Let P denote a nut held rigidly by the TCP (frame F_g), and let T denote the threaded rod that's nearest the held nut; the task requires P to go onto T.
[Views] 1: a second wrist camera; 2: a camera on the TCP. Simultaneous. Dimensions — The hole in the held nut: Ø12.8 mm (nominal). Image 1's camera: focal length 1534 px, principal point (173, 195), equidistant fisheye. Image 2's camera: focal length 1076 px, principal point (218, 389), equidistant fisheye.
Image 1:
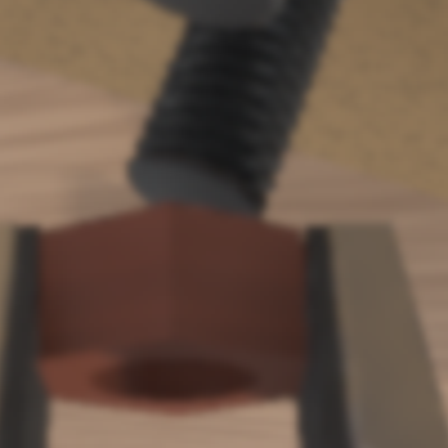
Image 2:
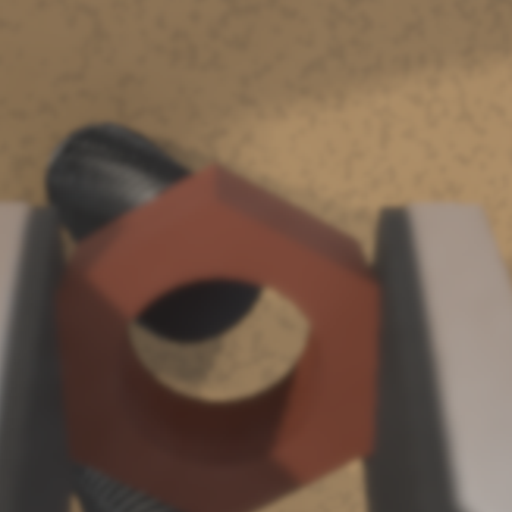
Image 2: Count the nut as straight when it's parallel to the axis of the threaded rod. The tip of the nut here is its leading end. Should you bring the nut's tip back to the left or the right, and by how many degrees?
The left, 20°

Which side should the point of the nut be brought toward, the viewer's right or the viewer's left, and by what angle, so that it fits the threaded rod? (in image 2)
The viewer's left, 20°

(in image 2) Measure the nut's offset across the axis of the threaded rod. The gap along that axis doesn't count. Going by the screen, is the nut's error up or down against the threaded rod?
The error is down on the screen.

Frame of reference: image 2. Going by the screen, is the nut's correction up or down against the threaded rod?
The correction is up on the screen.
